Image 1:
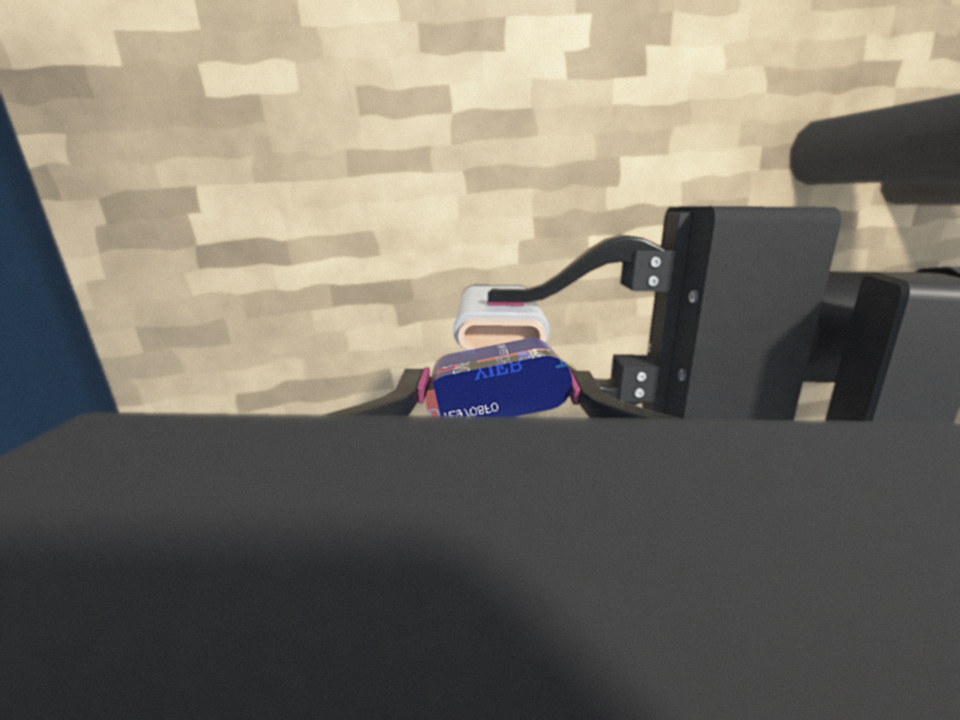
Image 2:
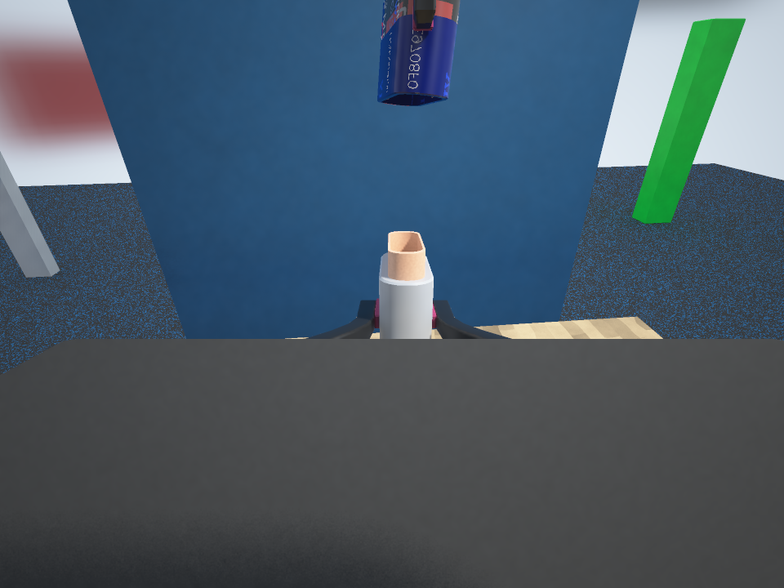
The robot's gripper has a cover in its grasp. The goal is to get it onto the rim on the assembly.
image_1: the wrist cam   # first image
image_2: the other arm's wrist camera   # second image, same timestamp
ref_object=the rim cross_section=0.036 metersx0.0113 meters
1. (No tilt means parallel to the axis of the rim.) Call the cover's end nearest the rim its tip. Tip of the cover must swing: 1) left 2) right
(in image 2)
2
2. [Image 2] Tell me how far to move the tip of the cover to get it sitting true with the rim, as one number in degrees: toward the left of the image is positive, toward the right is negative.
-4.9°
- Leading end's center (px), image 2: (408, 100)
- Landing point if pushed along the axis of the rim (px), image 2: (407, 238)
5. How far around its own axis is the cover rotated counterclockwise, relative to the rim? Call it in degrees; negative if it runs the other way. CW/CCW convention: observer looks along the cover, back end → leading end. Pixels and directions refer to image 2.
11.4
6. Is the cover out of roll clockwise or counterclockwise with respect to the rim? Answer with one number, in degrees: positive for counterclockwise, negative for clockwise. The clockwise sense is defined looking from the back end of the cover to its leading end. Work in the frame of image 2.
11.4
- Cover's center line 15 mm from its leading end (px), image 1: (496, 380)
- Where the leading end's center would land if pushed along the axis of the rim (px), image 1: (491, 335)
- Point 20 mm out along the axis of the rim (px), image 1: (504, 350)
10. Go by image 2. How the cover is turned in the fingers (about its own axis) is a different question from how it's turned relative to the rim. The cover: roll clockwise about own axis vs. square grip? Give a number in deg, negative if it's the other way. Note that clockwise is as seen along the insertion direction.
-11.5
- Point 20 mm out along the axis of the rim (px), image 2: (406, 177)
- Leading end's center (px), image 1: (492, 368)
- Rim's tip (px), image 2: (405, 240)
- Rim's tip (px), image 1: (502, 336)
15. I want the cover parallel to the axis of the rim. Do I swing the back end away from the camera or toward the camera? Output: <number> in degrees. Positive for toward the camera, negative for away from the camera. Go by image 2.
-2.4
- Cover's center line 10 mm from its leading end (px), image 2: (412, 63)
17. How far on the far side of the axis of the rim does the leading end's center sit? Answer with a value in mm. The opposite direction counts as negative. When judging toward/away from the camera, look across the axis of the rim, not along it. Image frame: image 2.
4.6
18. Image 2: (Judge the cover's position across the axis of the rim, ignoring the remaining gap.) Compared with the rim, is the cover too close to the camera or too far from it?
Too far
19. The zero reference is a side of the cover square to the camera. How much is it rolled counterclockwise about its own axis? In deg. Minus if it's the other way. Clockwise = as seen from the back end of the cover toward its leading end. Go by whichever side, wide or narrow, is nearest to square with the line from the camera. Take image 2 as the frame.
13.2
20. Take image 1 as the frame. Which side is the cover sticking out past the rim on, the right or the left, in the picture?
left
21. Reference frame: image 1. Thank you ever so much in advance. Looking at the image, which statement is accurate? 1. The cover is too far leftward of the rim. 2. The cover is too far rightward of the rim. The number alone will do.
1
